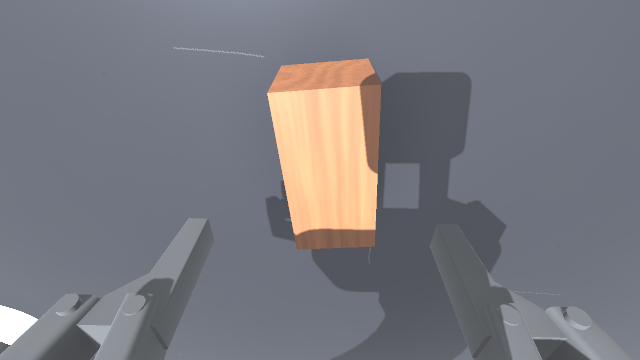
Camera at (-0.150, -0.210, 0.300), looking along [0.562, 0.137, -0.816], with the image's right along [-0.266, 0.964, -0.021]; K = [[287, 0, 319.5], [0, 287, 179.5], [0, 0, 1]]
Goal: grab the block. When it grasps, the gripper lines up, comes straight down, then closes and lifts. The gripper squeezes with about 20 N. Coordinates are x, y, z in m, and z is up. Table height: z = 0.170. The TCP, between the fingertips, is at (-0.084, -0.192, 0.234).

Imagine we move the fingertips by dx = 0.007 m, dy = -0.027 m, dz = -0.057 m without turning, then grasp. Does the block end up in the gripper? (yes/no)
no
